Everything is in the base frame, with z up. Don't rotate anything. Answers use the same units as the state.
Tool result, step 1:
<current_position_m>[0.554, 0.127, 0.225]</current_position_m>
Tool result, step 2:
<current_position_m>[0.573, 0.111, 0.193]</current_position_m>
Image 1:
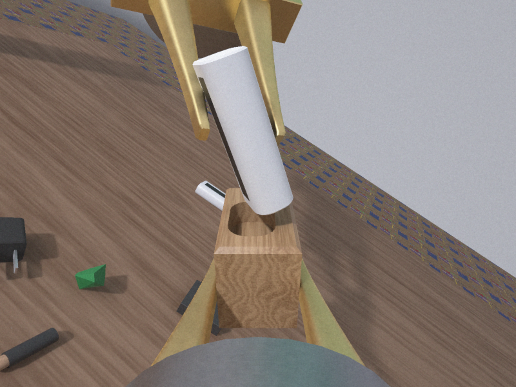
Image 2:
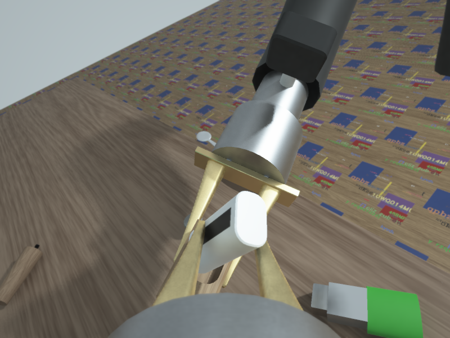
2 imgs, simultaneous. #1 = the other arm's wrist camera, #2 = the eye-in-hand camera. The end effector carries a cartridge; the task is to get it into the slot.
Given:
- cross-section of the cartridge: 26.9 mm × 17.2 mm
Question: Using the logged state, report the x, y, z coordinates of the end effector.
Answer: [0.573, 0.111, 0.193]

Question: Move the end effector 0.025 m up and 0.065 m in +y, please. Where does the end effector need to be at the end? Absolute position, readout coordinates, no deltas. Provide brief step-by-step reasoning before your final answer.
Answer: Now at [0.573, 0.111, 0.193]
Move by [0.000, 0.065, 0.025]
x: 0.573 + 0.000 = 0.573
y: 0.111 + 0.065 = 0.176
z: 0.193 + 0.025 = 0.218
Answer: [0.573, 0.176, 0.218]
